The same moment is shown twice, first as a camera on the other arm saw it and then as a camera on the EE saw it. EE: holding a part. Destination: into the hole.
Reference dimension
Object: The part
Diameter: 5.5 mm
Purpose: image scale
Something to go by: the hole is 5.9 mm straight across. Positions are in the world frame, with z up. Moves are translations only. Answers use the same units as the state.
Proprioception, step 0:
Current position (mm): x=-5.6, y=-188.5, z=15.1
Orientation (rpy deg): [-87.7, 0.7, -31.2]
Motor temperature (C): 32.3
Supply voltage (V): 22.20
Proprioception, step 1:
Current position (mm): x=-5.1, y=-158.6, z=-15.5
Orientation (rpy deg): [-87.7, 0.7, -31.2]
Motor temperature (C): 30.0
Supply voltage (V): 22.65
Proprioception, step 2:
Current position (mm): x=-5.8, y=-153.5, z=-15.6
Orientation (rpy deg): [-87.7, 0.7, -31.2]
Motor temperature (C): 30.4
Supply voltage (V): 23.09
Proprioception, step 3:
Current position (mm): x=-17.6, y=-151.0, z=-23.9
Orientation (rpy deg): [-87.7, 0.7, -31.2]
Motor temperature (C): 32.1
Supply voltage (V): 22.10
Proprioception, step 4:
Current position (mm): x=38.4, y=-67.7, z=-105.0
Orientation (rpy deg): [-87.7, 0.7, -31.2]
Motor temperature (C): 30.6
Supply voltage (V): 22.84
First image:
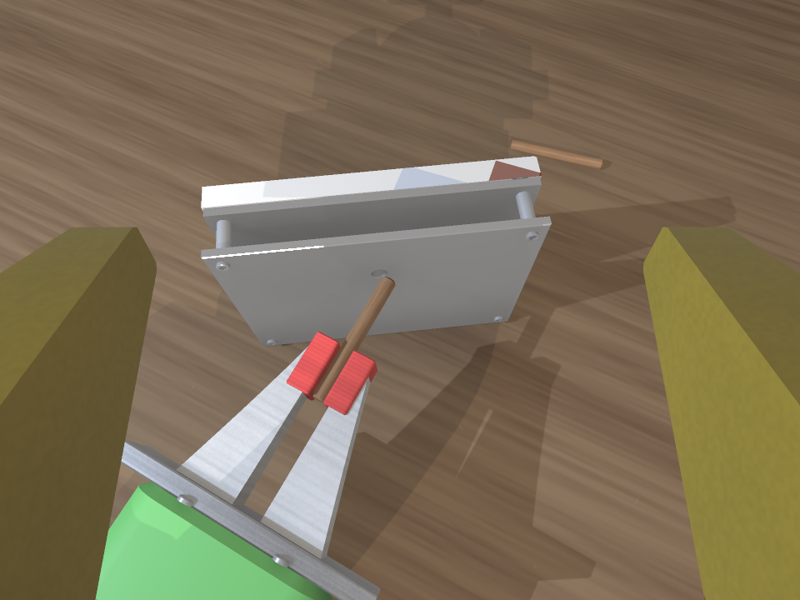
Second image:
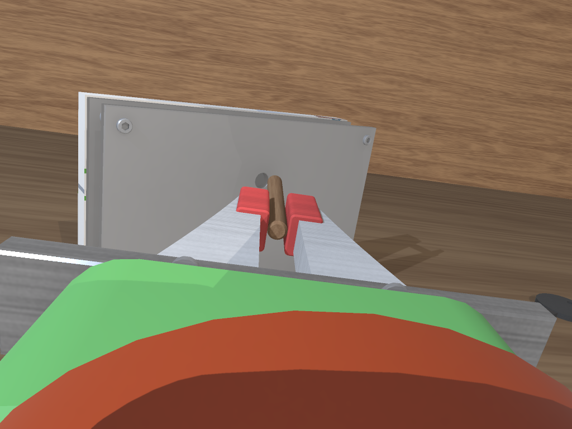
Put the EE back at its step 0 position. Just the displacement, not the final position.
x=-44.0, y=-120.8, z=120.1
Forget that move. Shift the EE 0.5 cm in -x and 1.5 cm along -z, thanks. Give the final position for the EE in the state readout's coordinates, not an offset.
x=33.4, y=-67.7, z=-120.0
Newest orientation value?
[-87.7, 0.7, -31.2]
